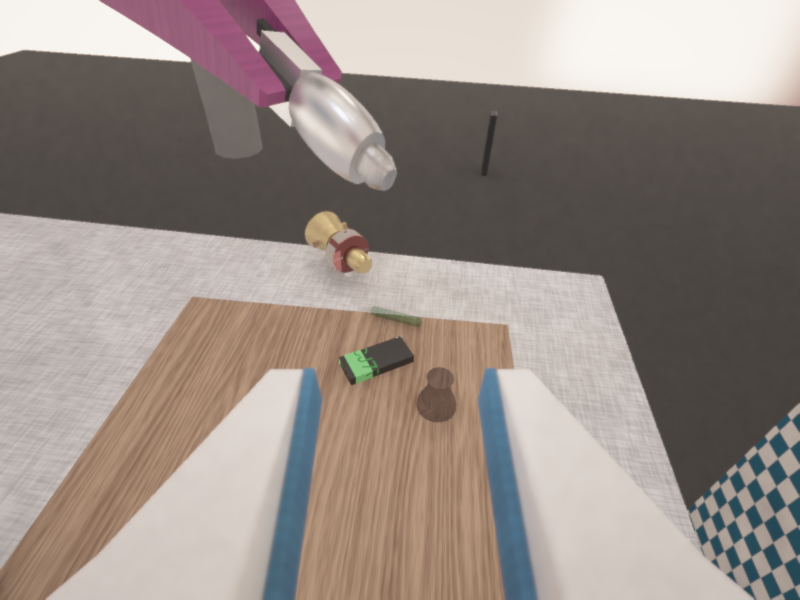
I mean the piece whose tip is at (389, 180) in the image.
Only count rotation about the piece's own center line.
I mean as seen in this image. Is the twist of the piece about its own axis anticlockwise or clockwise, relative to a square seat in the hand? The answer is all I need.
Clockwise
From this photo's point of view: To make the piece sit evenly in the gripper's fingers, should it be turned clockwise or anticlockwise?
Anticlockwise
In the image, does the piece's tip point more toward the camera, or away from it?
Toward
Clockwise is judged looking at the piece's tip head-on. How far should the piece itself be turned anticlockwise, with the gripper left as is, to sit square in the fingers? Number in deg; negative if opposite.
+10
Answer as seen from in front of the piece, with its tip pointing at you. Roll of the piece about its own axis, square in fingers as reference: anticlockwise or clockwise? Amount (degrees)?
10° clockwise
